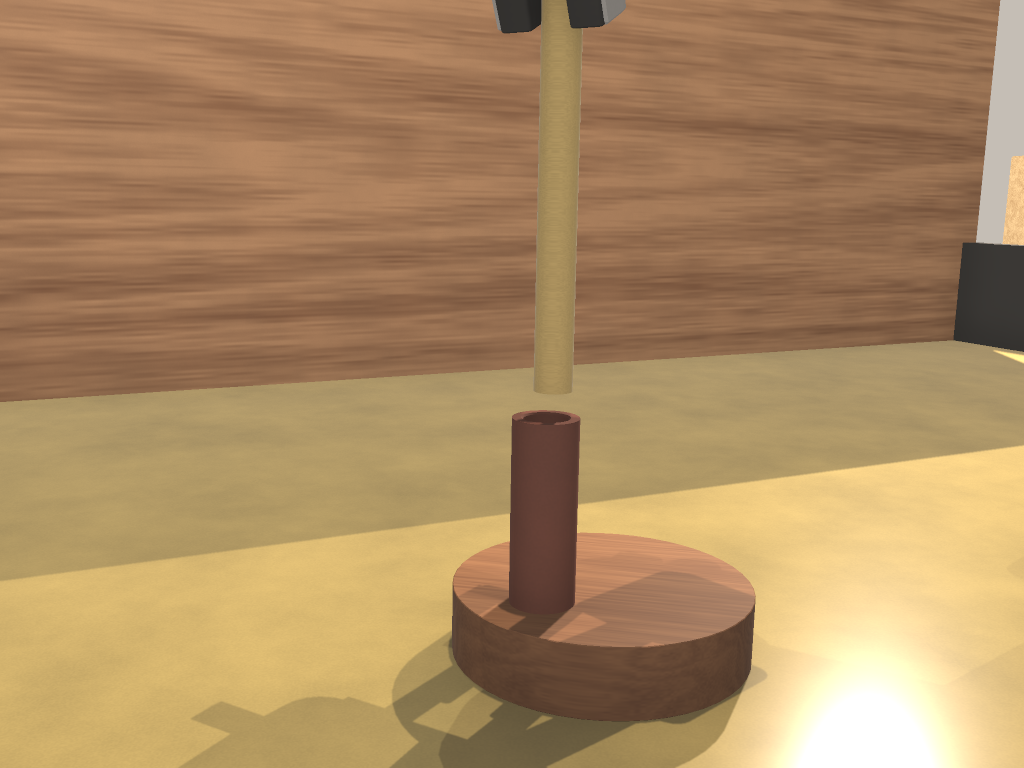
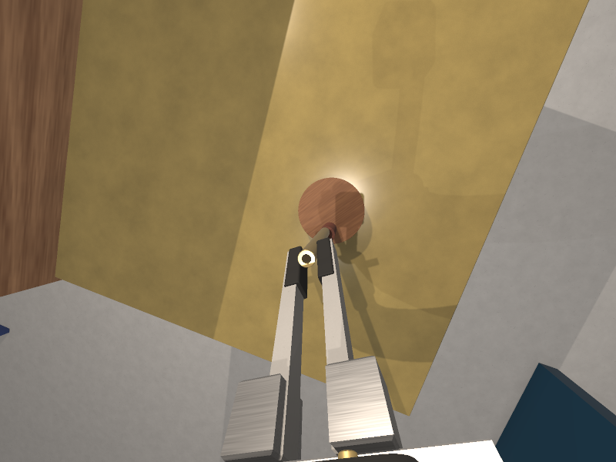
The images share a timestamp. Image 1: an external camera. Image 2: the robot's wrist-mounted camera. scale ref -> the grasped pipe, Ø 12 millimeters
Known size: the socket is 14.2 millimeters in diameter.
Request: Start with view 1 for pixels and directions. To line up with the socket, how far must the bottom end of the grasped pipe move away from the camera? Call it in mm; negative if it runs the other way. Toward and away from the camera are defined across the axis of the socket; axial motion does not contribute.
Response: -3.9
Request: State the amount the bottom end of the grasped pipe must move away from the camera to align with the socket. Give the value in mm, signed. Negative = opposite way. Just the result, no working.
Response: -3.9
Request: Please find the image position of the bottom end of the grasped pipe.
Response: [553, 390]
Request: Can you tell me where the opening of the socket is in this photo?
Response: [546, 417]
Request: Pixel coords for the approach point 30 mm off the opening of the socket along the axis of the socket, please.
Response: [548, 318]
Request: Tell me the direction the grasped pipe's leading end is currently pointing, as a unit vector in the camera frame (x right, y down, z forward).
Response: [-0.02, 0.98, 0.18]
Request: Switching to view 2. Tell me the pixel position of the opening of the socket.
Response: [326, 234]
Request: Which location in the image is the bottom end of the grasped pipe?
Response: [324, 232]
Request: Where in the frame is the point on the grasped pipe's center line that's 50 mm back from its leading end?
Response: [320, 238]
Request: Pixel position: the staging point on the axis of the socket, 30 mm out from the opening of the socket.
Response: [324, 238]
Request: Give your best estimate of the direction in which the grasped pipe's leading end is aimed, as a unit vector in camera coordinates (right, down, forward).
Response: [0.16, -0.13, 0.98]
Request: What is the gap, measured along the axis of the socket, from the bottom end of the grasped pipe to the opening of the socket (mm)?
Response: 7.5 mm
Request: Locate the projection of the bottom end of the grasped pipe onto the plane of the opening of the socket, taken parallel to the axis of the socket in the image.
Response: [325, 231]
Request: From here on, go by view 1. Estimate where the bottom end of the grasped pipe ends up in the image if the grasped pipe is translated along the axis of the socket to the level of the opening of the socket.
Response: [552, 414]
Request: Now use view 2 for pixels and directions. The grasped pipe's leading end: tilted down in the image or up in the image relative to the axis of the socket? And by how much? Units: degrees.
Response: 0°
